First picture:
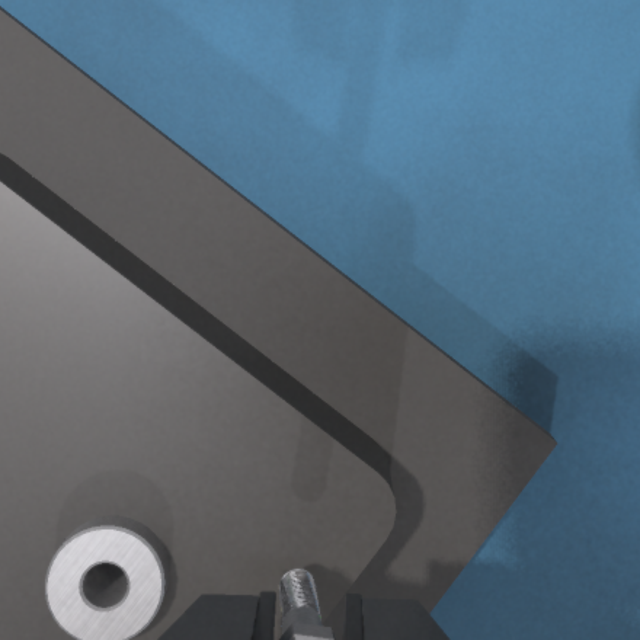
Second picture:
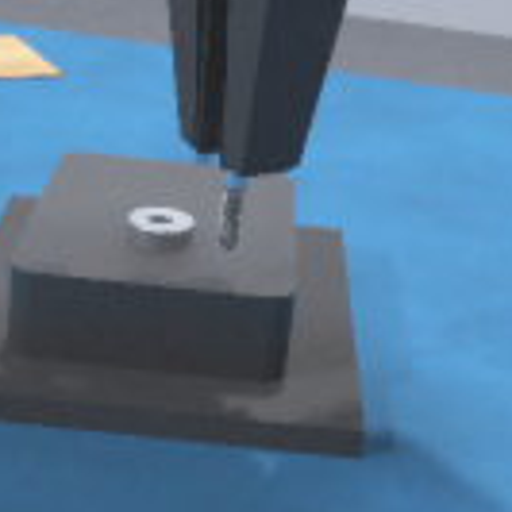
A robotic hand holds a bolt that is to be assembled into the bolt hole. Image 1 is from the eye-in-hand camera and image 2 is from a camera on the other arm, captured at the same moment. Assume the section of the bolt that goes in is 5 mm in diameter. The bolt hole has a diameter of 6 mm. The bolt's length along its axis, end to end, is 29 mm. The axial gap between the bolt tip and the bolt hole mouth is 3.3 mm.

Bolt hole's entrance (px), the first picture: (104, 586)
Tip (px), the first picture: (297, 586)
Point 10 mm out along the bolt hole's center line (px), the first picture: (90, 612)
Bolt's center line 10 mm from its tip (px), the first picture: (300, 612)
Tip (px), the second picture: (226, 245)
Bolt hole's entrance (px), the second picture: (161, 218)
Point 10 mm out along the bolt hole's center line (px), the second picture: (164, 179)
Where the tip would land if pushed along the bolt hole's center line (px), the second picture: (225, 258)
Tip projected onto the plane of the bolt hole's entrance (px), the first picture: (297, 578)
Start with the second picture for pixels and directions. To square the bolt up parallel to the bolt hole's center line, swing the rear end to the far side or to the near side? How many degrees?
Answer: 3 degrees to the far side
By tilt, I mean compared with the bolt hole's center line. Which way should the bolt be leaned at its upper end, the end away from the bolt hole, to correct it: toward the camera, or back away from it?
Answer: Back away from it
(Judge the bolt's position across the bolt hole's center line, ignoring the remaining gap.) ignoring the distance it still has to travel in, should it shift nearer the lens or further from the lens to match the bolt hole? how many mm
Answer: further from the lens, 20.7 mm
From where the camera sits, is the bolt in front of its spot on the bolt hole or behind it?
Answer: in front
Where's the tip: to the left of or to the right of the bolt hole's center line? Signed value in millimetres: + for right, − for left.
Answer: +15.8
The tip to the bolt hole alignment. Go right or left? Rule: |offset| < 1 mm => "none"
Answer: Left
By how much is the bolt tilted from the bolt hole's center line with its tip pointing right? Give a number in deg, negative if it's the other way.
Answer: -2
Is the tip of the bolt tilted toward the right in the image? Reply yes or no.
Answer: no
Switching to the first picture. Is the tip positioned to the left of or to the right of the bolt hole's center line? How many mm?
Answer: 24.7 mm right
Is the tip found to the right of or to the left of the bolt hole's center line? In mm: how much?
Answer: 24.7 mm right
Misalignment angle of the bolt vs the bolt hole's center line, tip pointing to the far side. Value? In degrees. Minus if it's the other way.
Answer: +1
